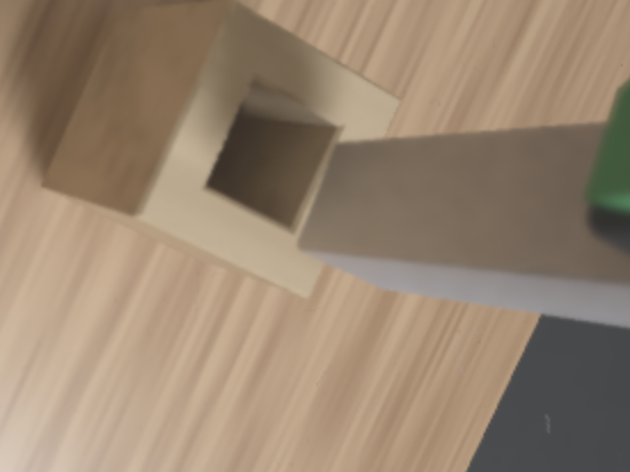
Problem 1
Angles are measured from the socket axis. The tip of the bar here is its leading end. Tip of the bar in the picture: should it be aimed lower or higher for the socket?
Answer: higher
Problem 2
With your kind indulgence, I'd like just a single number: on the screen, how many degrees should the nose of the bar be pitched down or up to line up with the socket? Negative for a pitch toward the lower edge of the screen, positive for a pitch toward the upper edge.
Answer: +7°
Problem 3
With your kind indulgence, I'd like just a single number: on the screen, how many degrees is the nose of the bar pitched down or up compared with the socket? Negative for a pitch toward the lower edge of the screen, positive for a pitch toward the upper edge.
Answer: -7°
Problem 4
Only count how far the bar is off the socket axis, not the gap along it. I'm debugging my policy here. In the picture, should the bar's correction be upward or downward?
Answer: Upward
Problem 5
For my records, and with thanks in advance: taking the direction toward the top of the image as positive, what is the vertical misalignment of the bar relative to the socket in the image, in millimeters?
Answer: -4 mm
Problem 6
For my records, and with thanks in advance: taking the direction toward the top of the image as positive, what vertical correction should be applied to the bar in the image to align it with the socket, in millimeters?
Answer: +4 mm
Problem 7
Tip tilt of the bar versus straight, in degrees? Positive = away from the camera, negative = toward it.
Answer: +5°
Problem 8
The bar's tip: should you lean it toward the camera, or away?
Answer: toward
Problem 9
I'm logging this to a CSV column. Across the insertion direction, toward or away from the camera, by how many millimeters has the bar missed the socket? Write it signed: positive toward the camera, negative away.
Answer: -3
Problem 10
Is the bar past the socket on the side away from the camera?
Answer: Yes
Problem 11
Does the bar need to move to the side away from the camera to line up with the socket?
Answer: No
